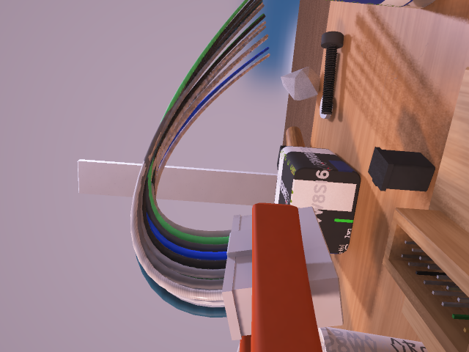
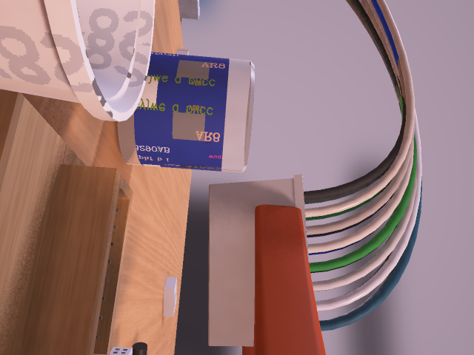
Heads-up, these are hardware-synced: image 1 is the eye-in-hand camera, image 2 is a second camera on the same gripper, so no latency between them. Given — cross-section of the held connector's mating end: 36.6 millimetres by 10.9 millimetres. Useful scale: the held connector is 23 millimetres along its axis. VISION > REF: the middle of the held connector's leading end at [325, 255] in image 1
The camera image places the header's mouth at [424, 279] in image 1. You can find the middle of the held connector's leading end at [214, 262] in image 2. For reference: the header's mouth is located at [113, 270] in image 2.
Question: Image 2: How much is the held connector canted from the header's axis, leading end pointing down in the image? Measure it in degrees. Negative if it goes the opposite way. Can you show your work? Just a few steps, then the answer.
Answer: Leading end at [214, 262]
20 mm back along its center line: [296, 259]
If it were straight, that would be at [295, 267]
The difference has a component of 7.7 px up in the image
At about 4.25 px/mm, that's 7.7 / 4.25 = 1.8 mm
Its back end leans asin(1.8 / 20) = 5° that way, so its leading end points down in the image
So: 5
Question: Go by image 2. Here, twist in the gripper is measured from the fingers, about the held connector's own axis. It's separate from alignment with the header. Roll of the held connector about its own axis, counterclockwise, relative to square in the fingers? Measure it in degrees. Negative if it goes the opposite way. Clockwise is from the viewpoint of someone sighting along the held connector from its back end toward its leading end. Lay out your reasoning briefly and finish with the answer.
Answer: Across its leading end, its midline runs from [214, 343] to [214, 190]
Square in the fingers, that would run from [203, 336] to [221, 206]
So it's rolled about 28° counterclockwise
So: 28
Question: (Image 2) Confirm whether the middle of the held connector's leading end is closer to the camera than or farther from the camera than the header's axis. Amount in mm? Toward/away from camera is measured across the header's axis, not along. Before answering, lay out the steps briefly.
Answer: Image 2: leading end at [214, 262], header at [113, 270]
Image 1: leading end at [325, 255], header at [424, 279]
Let g be the gap along the axis, d the offset away from image 2's camera, and s the offset downward in image 2
s ≈ -3.3 mm
In image 2 it looks 23.1 mm out along the axis: 0.97 g + 0.24 d = 23.1
In image 1 it looks -4.1 mm across the axis (down is positive): -0.9 d + 0.45 s = -4.1
Solving: g = 23.1 mm, d = 2.9 mm
So: Farther, 2.9 mm
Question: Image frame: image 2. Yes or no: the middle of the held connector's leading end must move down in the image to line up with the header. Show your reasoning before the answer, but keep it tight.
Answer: Leading end at [214, 262], header at [113, 270]
Gap along the axis ≈ 23.1 mm
Pushed straight in, it lands at [118, 256]
Its miss has a component of 14.4 px up in the image
Scale that way ≈ 4.35 px/mm
Offset = 14.4 / 4.35 = 3.3 mm
So: Yes
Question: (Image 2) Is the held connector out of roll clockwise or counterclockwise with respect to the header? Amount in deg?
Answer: Counterclockwise, 1 deg
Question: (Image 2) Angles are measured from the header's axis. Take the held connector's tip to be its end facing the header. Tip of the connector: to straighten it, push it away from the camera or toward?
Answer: Toward
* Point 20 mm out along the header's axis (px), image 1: [341, 274]
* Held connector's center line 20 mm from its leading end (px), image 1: [243, 265]
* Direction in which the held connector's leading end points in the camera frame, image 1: [0.98, -0.15, -0.10]
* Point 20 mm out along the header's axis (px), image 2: [199, 275]
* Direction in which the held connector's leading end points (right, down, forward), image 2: [-0.98, 0.07, 0.18]
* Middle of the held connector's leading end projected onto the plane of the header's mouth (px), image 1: [420, 261]
